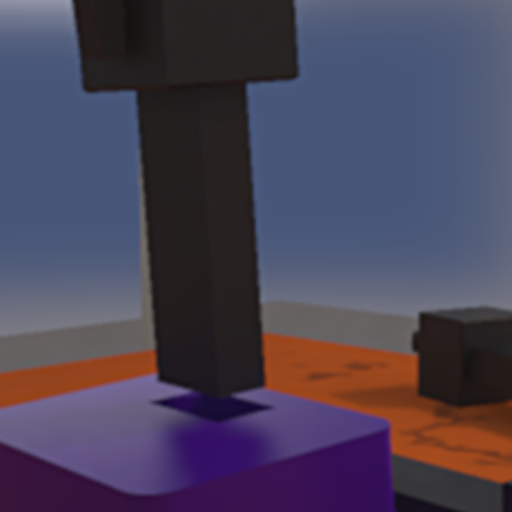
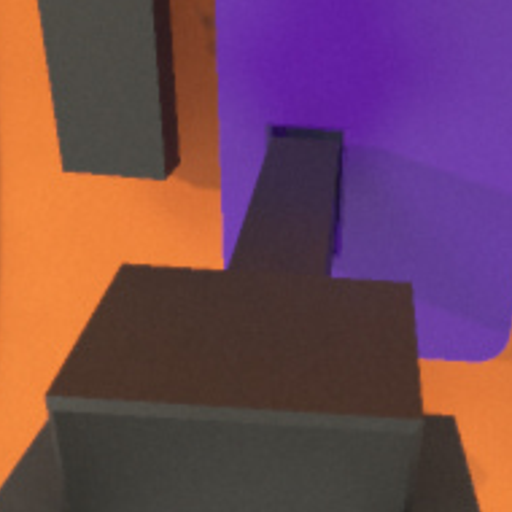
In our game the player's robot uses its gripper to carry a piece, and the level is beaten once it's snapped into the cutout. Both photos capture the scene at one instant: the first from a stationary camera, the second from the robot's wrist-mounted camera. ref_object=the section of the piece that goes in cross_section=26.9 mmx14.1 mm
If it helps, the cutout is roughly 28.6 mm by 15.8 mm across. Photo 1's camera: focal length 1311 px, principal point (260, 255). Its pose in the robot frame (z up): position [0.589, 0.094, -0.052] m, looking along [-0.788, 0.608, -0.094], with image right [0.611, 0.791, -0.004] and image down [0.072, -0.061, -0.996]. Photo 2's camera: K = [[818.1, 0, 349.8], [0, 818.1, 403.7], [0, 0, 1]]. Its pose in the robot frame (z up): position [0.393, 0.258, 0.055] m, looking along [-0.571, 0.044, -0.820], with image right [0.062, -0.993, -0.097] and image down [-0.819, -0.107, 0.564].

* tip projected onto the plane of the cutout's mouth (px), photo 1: (212, 405)
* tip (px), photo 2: (303, 200)
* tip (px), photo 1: (210, 384)
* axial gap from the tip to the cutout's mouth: 5.4 mm
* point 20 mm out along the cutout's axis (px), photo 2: (298, 230)
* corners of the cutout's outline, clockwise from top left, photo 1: (153, 402), (203, 389), (270, 407), (218, 421)
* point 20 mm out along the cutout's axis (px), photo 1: (205, 326)
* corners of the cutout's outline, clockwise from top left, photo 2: (270, 127), (343, 132), (336, 256), (269, 251)
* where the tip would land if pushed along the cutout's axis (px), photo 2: (305, 192)
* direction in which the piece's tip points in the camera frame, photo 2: [0.02, -0.57, 0.82]

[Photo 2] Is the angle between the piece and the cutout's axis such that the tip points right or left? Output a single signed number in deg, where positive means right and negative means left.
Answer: 0
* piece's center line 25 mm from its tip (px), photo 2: (294, 248)

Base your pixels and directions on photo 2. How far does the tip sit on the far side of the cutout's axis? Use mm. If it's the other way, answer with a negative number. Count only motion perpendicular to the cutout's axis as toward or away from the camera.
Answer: -0.6

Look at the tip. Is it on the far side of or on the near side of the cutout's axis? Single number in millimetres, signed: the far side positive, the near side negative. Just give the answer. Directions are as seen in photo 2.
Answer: -0.6
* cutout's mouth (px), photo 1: (210, 404)
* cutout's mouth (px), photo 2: (305, 194)

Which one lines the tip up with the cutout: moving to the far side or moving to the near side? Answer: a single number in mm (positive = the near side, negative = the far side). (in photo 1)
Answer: -0.5

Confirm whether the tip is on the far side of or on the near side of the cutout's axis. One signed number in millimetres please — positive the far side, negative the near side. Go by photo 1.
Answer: -0.5

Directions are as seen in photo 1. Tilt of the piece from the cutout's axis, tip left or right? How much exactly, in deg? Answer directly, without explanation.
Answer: 0°
